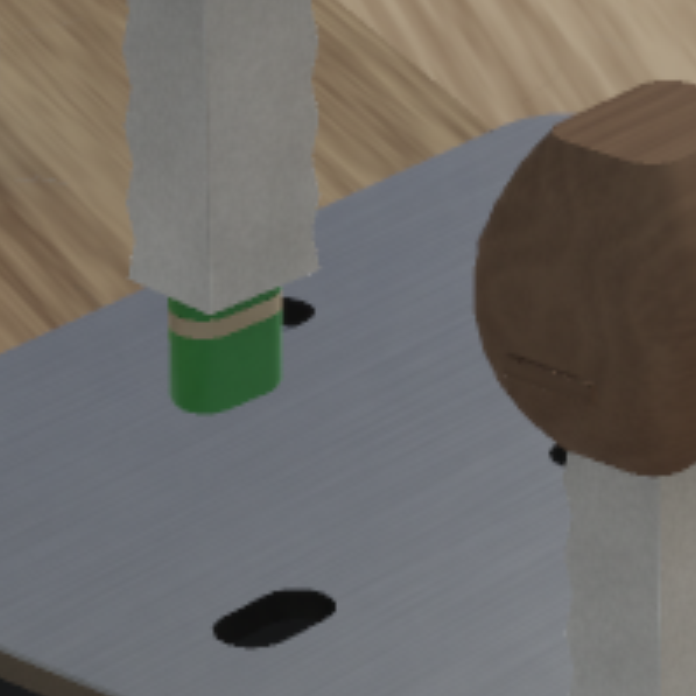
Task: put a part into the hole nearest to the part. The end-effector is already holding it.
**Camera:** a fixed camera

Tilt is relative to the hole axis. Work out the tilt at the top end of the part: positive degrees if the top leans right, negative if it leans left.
+2°
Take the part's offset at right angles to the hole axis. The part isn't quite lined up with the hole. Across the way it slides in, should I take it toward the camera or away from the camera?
toward
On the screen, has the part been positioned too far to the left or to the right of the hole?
It has been positioned too far to the left.
